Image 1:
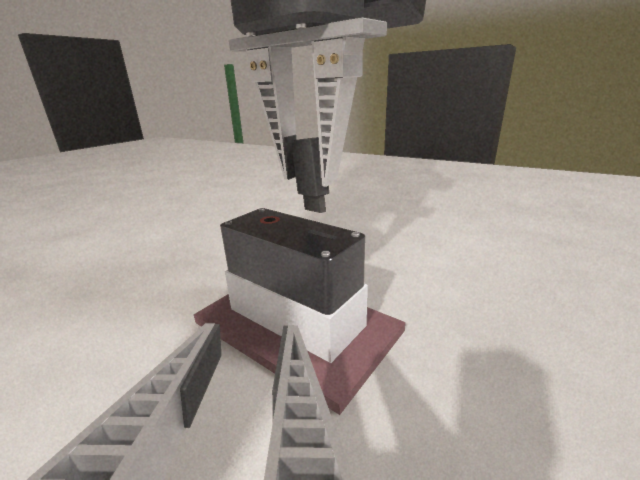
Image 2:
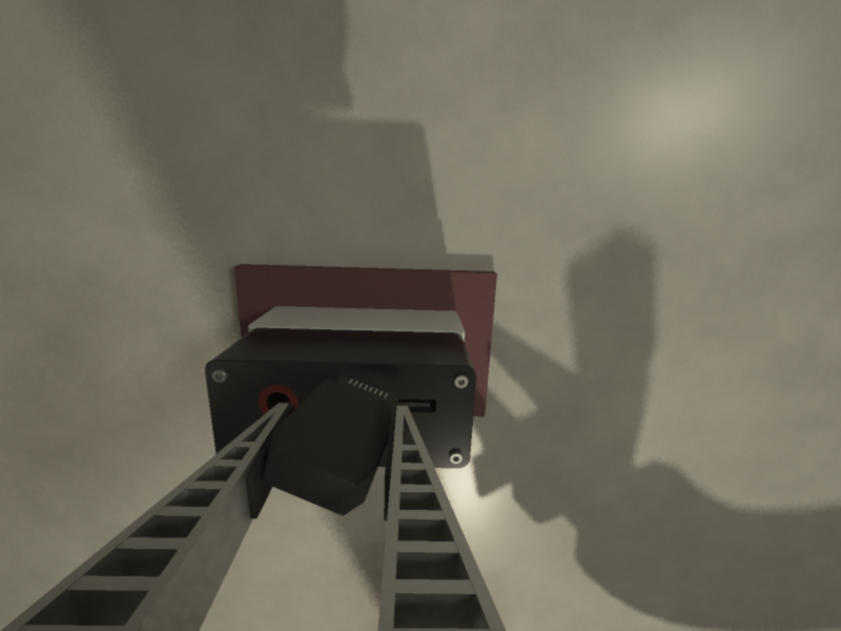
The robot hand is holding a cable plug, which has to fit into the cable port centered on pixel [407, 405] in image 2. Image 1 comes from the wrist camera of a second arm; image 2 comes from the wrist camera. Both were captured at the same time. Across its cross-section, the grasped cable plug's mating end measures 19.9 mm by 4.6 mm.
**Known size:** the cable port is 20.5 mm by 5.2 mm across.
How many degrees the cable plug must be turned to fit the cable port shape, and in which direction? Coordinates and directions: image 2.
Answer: 18° counterclockwise

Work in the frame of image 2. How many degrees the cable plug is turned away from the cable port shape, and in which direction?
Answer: 18° clockwise

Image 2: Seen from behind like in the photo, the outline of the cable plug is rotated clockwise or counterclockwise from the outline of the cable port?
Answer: clockwise

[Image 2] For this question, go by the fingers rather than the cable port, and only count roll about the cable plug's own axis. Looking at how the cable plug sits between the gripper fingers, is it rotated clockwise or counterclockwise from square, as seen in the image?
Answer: Clockwise

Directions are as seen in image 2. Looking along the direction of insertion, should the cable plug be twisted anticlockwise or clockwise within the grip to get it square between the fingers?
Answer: anticlockwise

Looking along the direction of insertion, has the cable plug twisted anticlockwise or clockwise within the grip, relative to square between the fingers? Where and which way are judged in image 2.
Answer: clockwise

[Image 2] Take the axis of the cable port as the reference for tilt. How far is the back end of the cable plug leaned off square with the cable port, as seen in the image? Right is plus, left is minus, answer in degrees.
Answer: -9°

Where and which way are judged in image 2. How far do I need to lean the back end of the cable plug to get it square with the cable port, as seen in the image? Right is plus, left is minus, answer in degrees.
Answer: 9°

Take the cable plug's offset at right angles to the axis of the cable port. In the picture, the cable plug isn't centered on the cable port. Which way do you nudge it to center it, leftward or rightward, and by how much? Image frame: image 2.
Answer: Rightward, 14 mm

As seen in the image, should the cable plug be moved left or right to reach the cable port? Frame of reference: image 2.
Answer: Right

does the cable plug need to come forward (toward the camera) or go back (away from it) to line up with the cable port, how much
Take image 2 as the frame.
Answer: back, 9 mm

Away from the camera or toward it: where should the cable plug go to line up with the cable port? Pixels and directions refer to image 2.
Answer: Away from it

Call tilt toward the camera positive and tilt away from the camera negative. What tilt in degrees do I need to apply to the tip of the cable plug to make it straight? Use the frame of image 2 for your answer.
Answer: +3°

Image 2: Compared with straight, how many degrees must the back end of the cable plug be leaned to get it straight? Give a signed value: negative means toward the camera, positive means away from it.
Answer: +3°
